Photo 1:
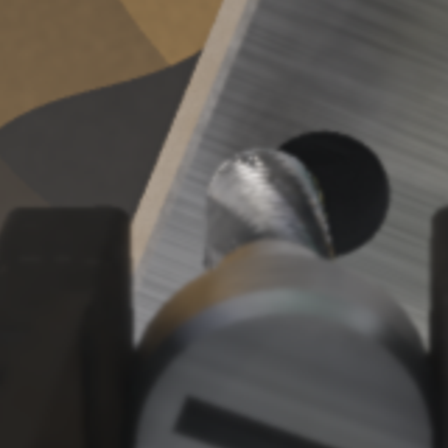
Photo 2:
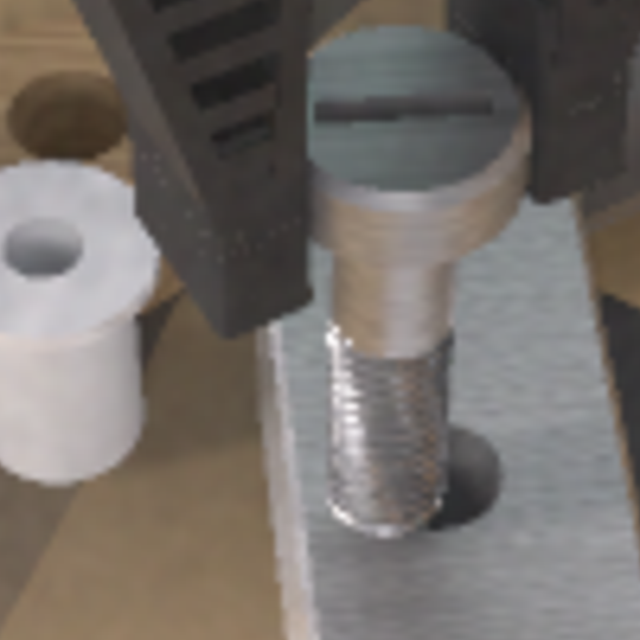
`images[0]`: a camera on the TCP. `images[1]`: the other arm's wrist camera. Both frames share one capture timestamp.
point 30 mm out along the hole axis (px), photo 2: [439, 234]
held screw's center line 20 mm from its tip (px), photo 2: [391, 331]
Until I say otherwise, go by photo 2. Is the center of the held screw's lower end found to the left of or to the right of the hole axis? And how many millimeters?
left, 4 mm
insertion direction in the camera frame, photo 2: [0.04, 0.60, 0.80]
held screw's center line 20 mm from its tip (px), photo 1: [270, 292]
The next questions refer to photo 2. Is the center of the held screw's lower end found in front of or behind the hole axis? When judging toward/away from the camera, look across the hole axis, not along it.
in front
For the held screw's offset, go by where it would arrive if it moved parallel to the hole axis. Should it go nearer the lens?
No
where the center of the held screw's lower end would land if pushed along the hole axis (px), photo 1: [263, 198]
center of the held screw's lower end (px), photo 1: [263, 203]
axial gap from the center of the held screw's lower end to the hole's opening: 1 mm
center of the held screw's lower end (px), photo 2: [384, 491]
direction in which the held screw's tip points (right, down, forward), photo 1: [-0.04, -0.25, 0.97]
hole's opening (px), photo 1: [323, 195]
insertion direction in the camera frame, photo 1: [0.00, -0.25, 0.97]
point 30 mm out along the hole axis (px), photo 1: [334, 336]
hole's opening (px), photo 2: [435, 475]
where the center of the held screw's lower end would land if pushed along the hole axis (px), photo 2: [384, 501]
